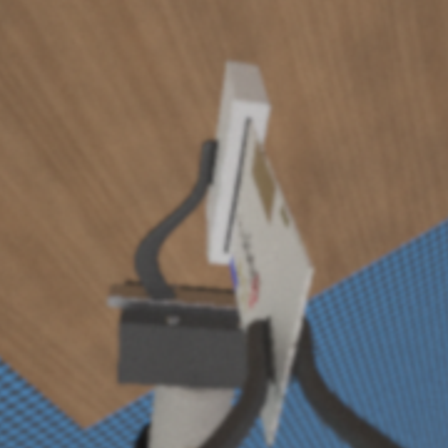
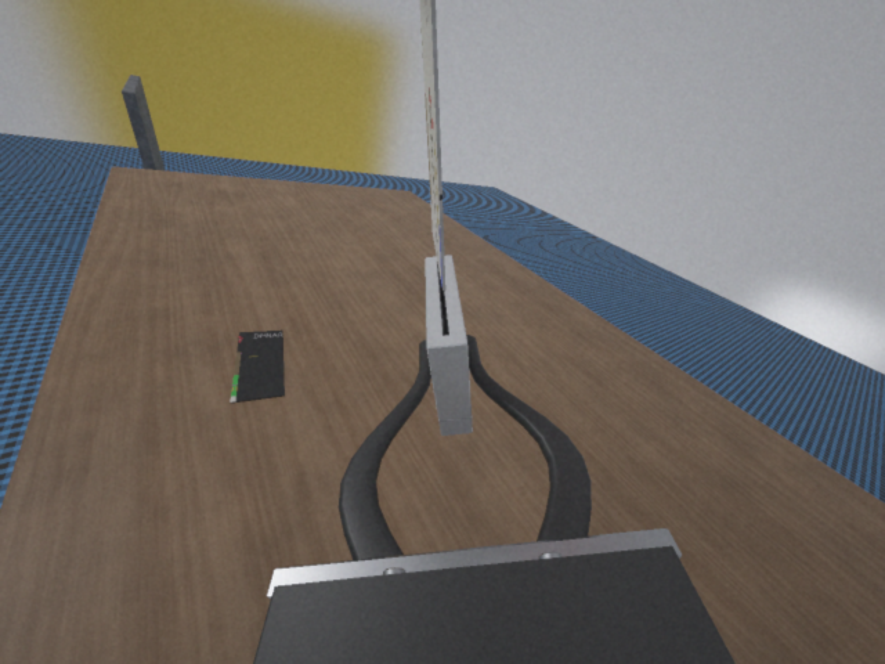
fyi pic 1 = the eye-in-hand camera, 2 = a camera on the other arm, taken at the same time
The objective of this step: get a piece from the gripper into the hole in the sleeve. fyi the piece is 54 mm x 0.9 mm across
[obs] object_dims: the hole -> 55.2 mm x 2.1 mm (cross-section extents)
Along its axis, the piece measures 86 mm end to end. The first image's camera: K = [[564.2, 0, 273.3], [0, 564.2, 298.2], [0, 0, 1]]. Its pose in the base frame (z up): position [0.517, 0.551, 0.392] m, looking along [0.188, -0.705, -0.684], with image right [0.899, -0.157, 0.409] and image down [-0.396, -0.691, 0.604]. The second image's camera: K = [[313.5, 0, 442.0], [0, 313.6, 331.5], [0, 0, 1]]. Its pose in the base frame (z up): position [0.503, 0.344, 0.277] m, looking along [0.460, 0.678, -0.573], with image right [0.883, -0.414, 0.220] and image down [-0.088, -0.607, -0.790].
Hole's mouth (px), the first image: (236, 191)
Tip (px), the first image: (240, 198)
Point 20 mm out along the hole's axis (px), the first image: (240, 218)
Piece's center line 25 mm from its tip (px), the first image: (250, 234)
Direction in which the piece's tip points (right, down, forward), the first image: [-0.17, -0.59, 0.79]
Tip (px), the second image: (437, 257)
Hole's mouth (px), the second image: (441, 291)
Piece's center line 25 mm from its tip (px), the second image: (434, 183)
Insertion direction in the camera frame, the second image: [0.09, 0.79, 0.61]
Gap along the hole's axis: 12.3 mm
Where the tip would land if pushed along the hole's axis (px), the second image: (441, 286)
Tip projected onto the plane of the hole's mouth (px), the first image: (238, 182)
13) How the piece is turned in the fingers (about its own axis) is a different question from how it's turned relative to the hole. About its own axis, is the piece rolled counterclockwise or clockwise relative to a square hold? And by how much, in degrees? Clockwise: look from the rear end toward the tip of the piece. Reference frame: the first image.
Clockwise, 14°
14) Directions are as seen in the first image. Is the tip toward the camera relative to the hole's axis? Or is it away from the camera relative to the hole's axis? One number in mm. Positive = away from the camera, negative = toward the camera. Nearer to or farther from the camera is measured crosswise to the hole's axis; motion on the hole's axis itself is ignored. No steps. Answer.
-3.5
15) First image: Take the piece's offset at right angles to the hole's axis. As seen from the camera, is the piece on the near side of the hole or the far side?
near
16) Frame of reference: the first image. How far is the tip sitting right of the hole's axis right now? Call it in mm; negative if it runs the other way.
+0.9
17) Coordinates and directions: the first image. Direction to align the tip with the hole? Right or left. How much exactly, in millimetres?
Left, 0.9 mm
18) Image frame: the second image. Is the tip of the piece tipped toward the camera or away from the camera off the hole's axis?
Toward
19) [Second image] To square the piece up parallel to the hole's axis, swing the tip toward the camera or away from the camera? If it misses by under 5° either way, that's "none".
none
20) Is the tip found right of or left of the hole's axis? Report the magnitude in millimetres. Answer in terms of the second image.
Left, 0.1 mm
